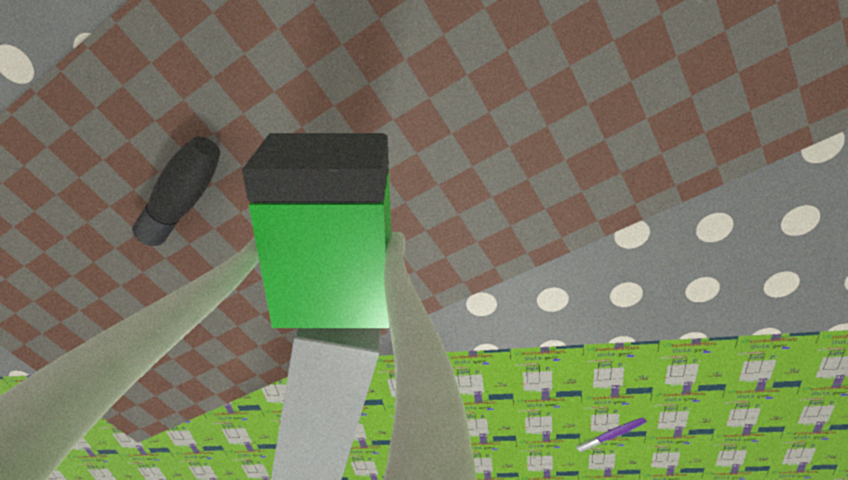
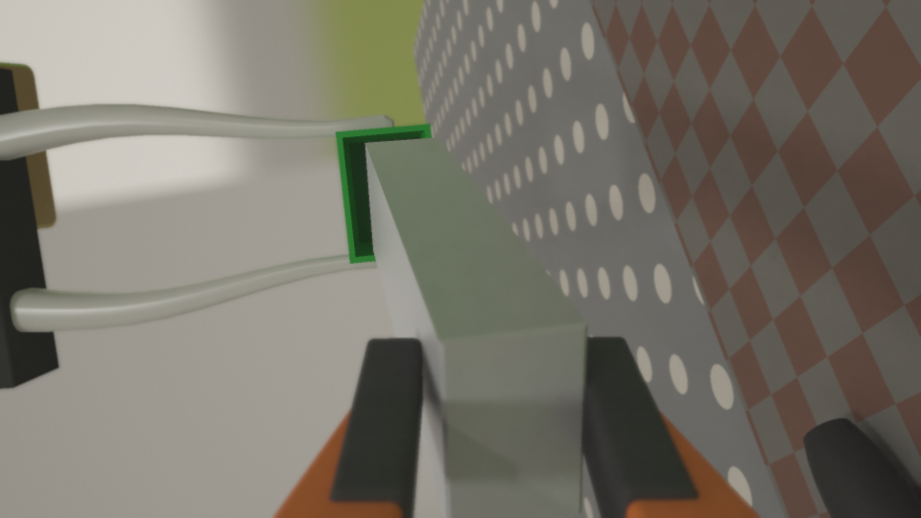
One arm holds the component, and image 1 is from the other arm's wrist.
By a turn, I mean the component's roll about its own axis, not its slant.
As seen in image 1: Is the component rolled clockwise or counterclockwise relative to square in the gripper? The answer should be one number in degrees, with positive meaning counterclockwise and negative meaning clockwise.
-2

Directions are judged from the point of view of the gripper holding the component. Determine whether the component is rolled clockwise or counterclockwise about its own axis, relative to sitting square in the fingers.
Counterclockwise

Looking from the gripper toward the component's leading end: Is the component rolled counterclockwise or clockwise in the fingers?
Counterclockwise

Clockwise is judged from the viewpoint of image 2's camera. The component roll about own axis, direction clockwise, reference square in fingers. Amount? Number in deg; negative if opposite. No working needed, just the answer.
-2

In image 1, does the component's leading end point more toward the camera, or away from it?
Toward
